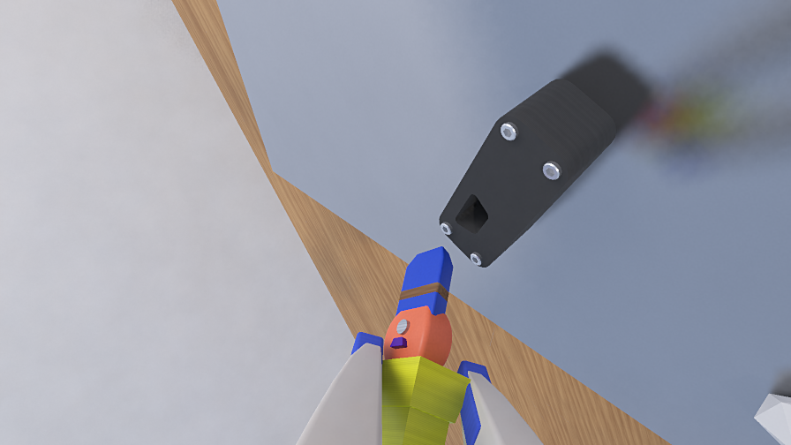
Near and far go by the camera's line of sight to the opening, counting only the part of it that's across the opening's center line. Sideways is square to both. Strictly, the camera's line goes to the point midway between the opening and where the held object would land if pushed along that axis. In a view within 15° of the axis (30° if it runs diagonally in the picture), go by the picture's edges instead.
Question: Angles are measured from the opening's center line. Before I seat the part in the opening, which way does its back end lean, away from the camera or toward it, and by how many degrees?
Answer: Toward the camera, by 4.3 degrees.
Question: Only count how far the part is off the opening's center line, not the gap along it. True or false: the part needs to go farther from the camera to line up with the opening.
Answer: True
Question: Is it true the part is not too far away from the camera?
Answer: Yes
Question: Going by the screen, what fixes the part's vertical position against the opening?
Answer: Bring it higher
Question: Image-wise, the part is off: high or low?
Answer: Low
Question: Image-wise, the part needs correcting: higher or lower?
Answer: Higher
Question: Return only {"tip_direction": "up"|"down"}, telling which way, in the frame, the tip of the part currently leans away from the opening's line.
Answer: {"tip_direction": "up"}
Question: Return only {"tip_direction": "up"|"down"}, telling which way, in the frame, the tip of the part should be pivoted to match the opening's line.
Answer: {"tip_direction": "down"}
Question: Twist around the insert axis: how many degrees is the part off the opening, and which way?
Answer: 28.1°, clockwise
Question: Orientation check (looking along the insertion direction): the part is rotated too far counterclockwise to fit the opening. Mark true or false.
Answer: False
